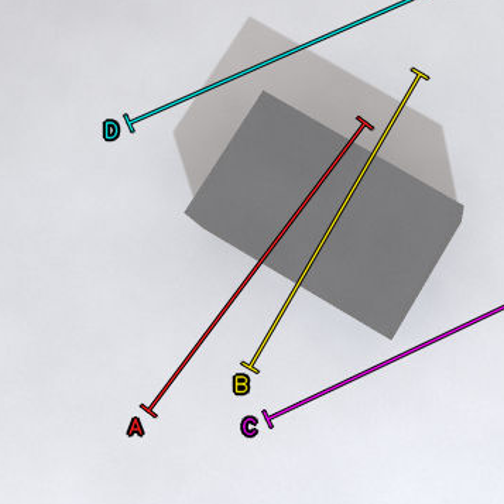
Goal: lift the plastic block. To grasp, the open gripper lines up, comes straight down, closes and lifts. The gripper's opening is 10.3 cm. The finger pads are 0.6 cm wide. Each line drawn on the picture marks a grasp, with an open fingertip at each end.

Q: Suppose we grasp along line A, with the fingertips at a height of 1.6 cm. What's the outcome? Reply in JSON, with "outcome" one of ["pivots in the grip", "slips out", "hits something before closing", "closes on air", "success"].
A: {"outcome": "success"}
